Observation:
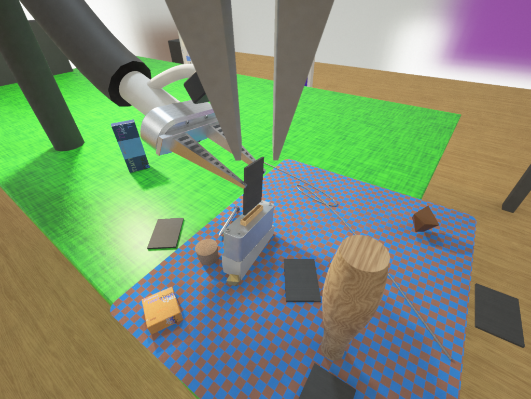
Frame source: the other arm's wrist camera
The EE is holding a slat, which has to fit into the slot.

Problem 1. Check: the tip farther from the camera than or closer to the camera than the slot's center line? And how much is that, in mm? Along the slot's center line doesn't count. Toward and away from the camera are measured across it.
Can't tell exactly from this view: somewhere between 3.0 mm closer and 7.0 mm farther. A closer look or another angle would help.
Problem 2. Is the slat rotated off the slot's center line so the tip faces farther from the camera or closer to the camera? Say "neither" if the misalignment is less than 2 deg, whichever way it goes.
neither
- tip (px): (252, 207)
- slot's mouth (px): (252, 212)
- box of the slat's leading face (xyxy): [242, 200, 261, 215]
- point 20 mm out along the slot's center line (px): (252, 198)
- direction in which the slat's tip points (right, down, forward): [-0.05, 0.86, 0.51]
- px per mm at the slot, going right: 0.8
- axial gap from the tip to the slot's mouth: 7.2 mm
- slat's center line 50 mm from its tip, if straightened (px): (254, 171)
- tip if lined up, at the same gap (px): (252, 207)
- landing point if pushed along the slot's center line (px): (252, 212)
